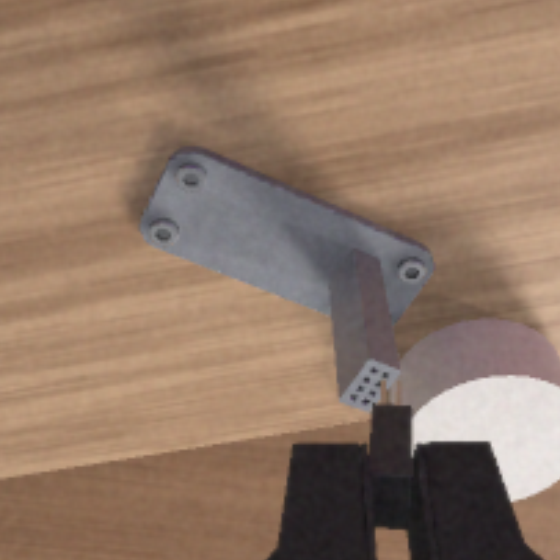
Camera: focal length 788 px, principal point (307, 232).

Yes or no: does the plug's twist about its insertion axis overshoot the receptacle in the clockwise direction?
No

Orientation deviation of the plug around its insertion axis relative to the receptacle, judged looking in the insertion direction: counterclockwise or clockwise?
counterclockwise

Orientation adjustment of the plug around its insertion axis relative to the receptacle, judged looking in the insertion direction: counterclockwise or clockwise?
clockwise

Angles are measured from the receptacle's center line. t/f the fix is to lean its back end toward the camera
false

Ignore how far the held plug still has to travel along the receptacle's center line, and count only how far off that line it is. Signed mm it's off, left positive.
-3.2 mm

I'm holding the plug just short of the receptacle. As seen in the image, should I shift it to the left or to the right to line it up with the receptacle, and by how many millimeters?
To the left, 3.2 mm

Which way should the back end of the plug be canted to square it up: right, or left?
It should be canted right.

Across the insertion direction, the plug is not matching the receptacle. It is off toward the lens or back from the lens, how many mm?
Toward the lens, 9.7 mm.

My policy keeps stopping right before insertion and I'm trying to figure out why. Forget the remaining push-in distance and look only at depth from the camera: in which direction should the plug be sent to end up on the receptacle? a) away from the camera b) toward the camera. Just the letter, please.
a

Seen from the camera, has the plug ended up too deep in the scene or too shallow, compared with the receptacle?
Too shallow
